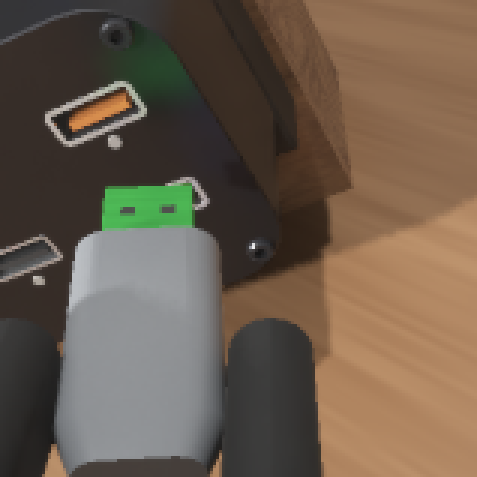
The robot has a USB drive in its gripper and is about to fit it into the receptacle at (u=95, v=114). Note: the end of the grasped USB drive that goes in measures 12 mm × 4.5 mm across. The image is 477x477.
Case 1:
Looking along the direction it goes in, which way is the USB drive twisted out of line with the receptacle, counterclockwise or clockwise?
It's twisted 25° clockwise out of line.
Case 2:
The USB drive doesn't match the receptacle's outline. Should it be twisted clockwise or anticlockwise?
anticlockwise
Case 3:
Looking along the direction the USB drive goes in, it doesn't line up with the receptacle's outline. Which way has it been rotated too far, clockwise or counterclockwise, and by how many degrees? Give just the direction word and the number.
clockwise 25
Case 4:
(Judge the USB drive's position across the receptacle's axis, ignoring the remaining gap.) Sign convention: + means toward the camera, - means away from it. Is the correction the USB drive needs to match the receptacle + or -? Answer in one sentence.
The correction is +.
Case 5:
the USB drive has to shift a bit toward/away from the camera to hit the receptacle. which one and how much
toward, 4.3 mm
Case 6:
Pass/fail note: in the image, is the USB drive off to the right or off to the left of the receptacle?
Off to the right
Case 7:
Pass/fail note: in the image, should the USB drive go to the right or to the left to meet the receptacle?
To the left
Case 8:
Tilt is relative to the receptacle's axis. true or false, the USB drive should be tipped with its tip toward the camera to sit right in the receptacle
true
